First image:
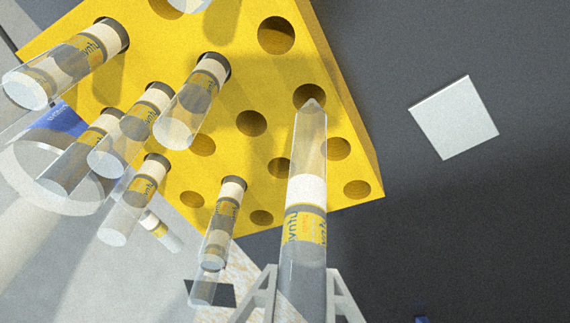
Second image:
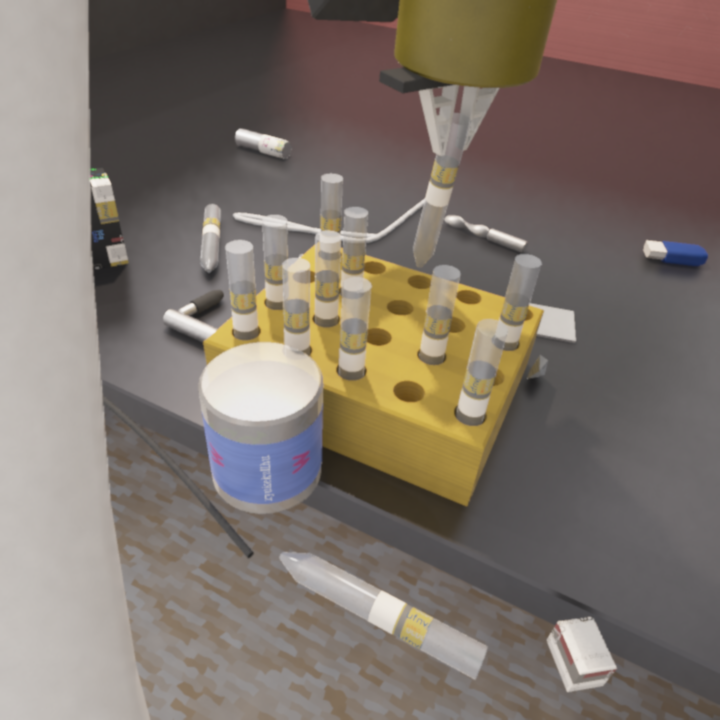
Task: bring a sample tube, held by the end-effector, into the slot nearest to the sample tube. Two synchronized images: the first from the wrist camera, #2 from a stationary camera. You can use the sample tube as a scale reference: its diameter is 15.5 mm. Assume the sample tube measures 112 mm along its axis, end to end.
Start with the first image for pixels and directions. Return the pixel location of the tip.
(312,101)

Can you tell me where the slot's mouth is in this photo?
(309,99)

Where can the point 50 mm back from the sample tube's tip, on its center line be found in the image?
(307,174)

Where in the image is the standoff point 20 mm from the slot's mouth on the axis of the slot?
(308,118)

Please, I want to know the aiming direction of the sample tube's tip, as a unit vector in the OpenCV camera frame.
[0.09, -0.74, 0.67]

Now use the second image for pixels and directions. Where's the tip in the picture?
(419,266)

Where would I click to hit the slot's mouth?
(420,282)

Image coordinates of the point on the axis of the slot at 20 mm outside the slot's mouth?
(423,258)

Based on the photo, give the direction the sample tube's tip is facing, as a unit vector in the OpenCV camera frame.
[-0.14, 0.66, 0.73]

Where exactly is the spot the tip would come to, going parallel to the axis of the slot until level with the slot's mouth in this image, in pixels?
(417,278)

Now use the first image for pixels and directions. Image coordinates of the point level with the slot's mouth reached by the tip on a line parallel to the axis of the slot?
(312,91)

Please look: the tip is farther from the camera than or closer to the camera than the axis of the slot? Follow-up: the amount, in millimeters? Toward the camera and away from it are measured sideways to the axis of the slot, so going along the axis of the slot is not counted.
Closer, 5 mm

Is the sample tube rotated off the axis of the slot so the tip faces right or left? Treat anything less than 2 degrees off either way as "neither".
neither

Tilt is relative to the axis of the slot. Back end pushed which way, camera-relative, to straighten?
Toward the camera.

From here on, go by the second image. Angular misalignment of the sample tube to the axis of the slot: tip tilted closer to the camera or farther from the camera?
Farther

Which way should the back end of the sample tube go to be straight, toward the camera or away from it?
Away from the camera, by 6°.

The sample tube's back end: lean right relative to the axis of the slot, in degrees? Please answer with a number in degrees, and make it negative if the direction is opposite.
+6

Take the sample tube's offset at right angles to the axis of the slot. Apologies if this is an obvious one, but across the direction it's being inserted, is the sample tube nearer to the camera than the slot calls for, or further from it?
further

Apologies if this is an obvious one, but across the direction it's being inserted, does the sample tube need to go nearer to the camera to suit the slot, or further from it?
nearer
